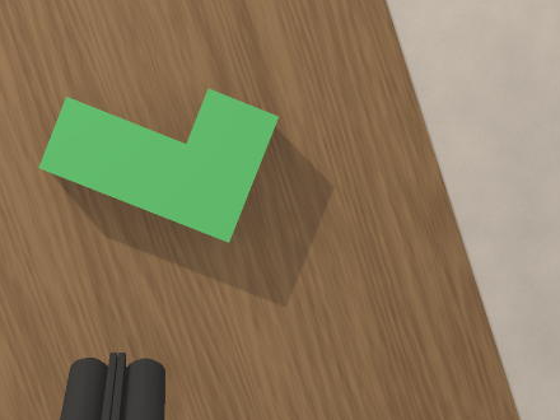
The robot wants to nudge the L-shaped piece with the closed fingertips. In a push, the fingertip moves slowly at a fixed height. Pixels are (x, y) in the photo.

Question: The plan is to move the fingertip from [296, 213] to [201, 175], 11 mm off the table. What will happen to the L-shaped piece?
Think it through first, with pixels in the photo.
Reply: In the photo, it goes mostly left.
The center of mass is at [167, 162].
The push's line passes through the center of mass.
Pushing left, through the center of mass, slides it with almost no turn.
Answer: It slides along with almost no turn.
